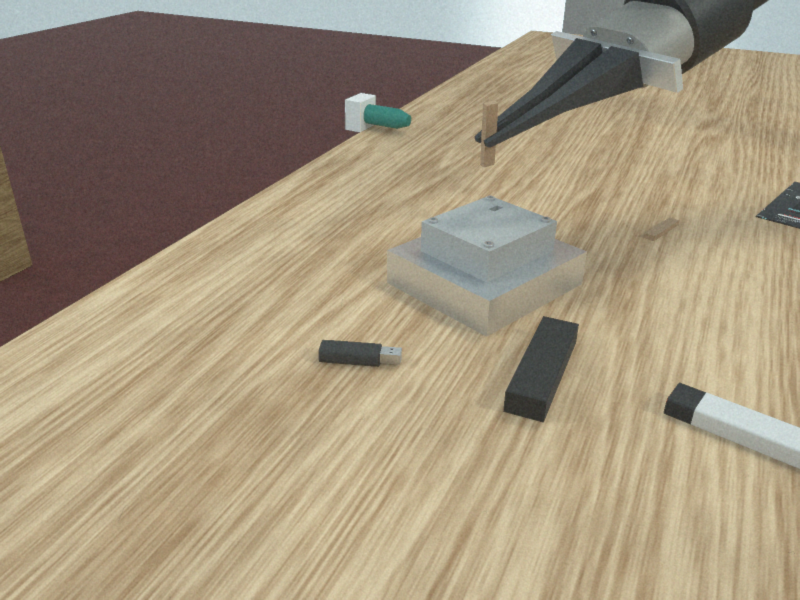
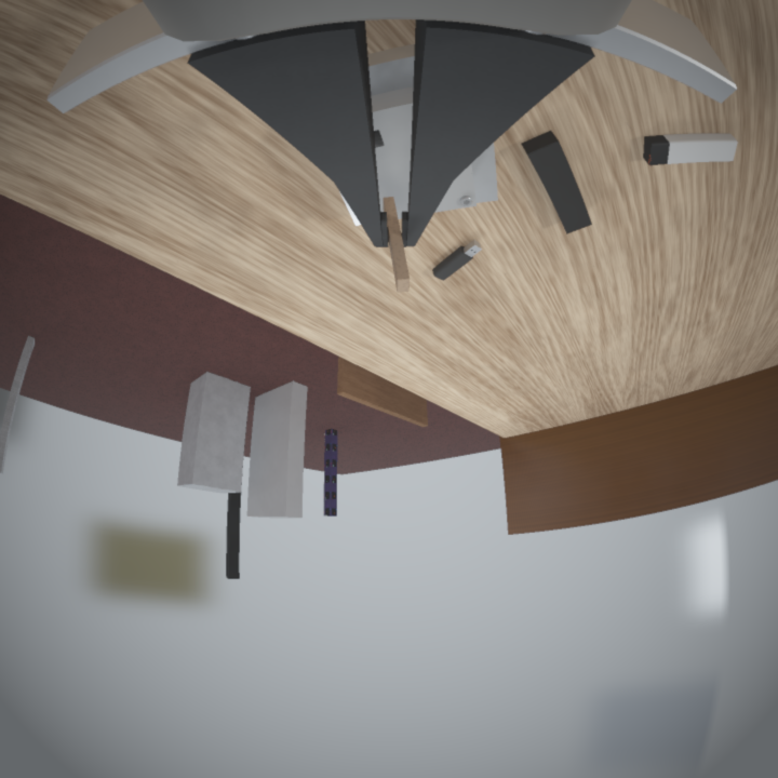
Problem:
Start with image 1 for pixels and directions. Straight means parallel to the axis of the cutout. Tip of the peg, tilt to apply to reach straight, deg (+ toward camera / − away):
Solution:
8°
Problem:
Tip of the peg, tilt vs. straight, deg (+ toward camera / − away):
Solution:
-8°
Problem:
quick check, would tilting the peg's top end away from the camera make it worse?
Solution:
no
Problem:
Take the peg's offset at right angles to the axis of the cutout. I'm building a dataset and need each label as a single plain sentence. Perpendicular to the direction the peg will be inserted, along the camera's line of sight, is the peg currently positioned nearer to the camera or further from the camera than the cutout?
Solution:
It is positioned nearer to the camera.
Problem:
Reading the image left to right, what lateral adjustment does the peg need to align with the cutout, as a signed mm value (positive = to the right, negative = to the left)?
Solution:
+7.9 mm
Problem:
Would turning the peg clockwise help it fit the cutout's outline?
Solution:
No.
